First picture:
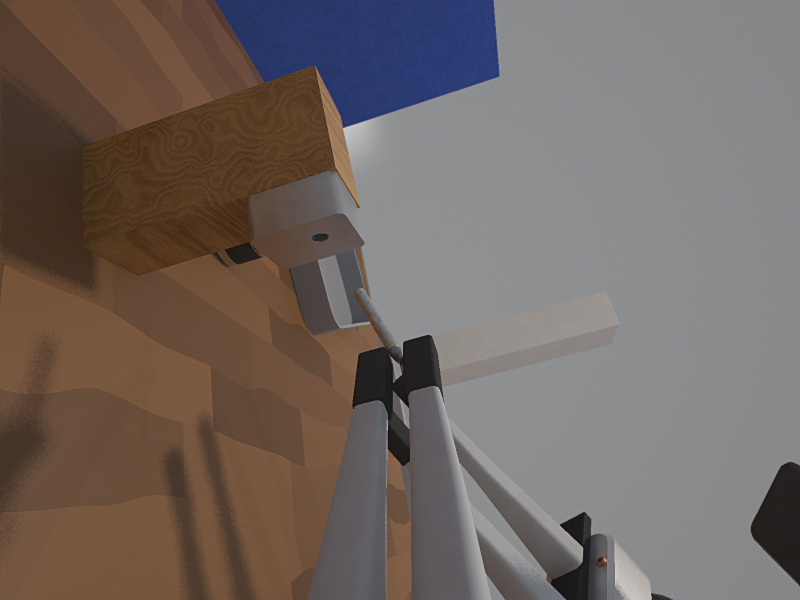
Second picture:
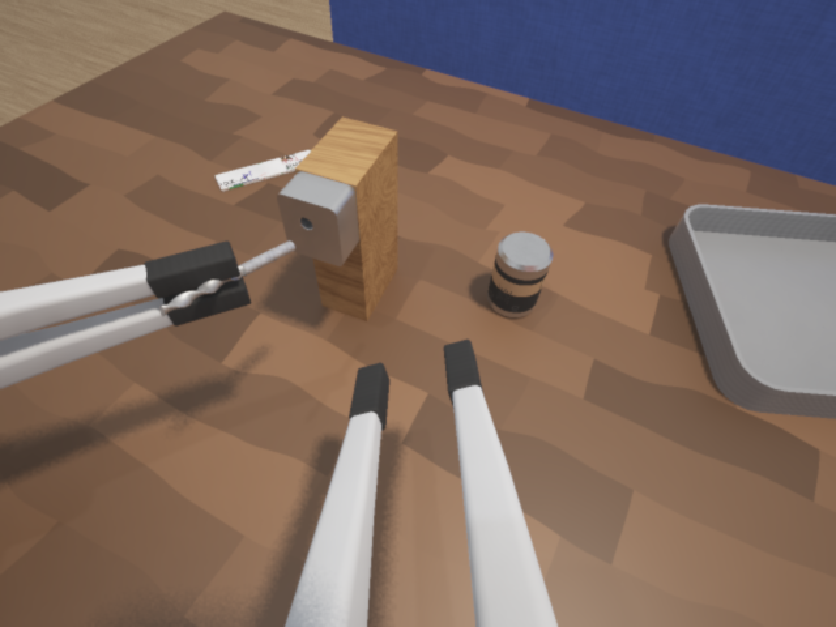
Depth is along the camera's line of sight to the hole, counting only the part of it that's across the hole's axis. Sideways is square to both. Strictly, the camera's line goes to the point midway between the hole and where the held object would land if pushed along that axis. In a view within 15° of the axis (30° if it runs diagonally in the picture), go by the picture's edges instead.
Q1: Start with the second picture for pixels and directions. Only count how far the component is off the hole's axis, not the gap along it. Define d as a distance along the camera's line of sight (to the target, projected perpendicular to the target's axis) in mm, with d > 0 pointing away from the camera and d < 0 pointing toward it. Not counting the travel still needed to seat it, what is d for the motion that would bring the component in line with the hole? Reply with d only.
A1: 10.3
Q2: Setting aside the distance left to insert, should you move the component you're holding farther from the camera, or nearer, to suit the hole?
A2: Farther
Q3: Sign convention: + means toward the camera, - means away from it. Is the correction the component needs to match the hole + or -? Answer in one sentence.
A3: The correction is -.
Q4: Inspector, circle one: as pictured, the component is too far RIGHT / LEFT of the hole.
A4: Right
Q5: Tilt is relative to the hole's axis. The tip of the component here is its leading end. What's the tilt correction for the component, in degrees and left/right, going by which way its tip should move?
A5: 17° left
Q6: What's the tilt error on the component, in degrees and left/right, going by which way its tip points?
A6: 17° right
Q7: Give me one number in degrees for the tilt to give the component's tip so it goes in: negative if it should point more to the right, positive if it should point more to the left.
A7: +17°
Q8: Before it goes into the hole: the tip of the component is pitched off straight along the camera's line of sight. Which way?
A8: Away from the lens
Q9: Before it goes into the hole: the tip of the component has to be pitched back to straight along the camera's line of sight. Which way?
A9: Toward the lens
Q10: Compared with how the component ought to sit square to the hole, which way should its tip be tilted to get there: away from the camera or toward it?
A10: Toward it
